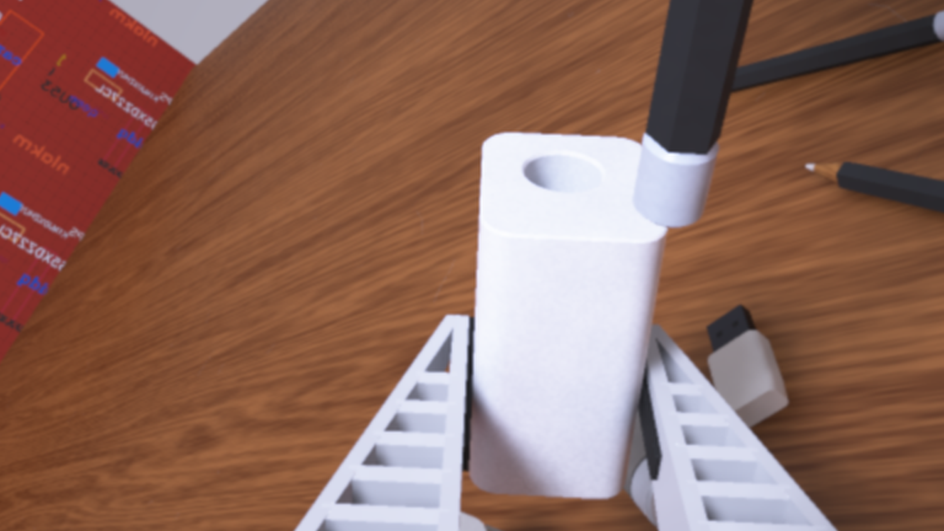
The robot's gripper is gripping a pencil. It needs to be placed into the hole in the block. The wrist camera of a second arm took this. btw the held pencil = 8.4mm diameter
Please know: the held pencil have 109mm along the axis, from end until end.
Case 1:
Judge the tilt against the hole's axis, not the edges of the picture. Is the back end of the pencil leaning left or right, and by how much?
Right, 2°
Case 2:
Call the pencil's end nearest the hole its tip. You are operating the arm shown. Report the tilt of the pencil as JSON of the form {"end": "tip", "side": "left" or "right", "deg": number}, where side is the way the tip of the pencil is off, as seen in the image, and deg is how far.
{"end": "tip", "side": "left", "deg": 2}
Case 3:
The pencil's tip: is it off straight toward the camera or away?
Away, by 7°.
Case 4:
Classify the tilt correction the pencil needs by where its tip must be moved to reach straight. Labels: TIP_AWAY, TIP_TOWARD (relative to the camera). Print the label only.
TIP_TOWARD
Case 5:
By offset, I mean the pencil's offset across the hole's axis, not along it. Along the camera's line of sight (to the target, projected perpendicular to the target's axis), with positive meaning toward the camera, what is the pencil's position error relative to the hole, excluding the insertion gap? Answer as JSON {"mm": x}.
{"mm": 25.6}
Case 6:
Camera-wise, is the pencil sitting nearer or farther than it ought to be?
nearer
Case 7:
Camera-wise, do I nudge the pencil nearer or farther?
farther
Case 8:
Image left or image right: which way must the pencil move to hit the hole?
Image left
